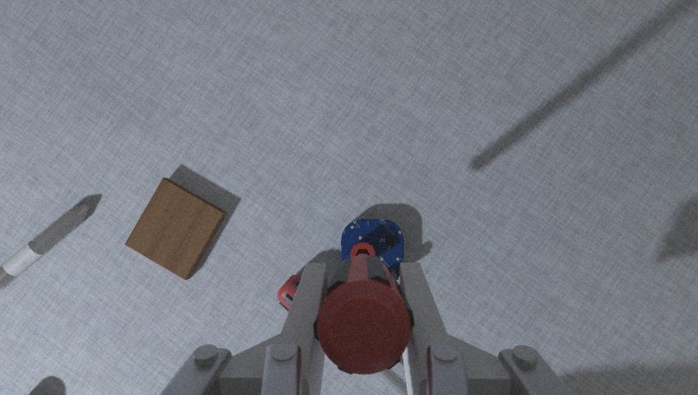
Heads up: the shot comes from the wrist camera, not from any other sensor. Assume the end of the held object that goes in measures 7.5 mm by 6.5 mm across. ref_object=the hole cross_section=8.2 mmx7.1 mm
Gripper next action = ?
It's lined up and straight, so guide it straight in.
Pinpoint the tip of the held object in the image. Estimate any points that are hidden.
[362, 260]
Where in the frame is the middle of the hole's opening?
[362, 255]
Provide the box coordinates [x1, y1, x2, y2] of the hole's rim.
[355, 248, 369, 261]
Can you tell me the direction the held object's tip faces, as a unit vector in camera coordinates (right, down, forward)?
[0.03, 0.04, 1.00]
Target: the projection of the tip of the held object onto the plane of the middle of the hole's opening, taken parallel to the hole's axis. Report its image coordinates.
[362, 255]
